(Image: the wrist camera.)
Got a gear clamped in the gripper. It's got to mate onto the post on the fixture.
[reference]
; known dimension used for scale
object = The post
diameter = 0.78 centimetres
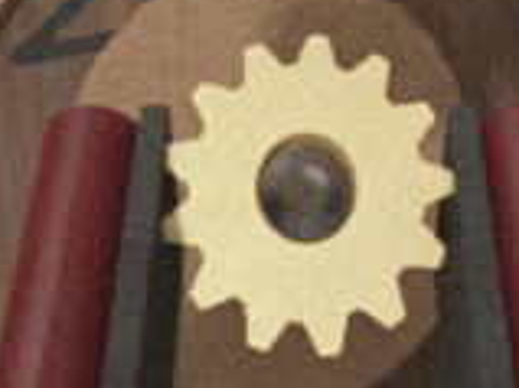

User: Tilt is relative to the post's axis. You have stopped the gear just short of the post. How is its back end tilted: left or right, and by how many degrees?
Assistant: Left, 4.9°
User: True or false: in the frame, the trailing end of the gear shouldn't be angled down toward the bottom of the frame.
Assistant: False
